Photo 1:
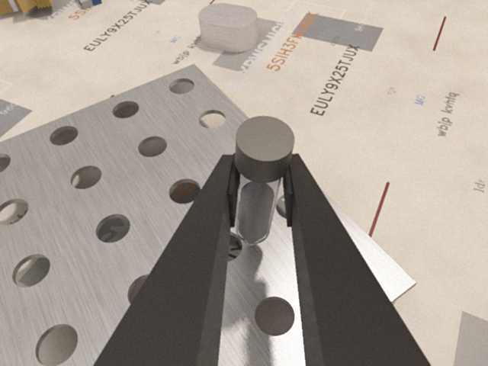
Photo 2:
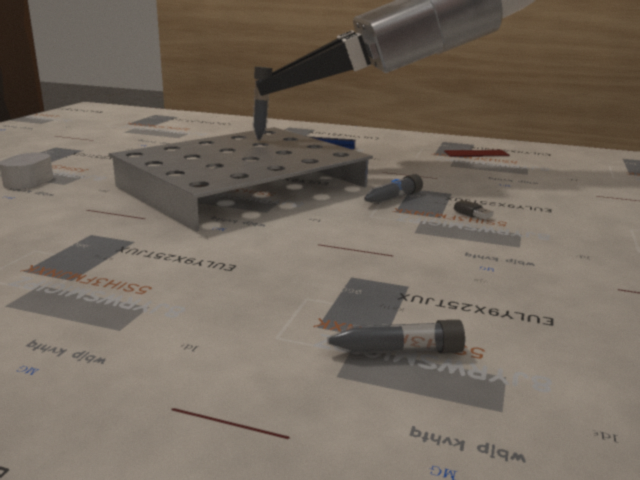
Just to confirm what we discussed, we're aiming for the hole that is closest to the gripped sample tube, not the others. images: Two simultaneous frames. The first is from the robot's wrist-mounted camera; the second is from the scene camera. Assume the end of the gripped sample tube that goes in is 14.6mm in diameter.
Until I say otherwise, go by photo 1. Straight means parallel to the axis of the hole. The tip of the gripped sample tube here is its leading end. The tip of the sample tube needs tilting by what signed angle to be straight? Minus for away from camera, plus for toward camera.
+5°
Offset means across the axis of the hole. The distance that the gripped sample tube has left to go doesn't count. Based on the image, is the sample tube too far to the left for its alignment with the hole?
No
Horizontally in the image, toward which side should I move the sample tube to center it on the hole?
The left.
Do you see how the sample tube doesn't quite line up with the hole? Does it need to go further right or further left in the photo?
It needs to go further left.
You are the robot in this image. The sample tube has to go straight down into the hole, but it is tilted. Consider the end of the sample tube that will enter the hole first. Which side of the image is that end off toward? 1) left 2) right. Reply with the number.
1
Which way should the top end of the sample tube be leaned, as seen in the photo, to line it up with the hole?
Left
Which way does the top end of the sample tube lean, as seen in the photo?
Right
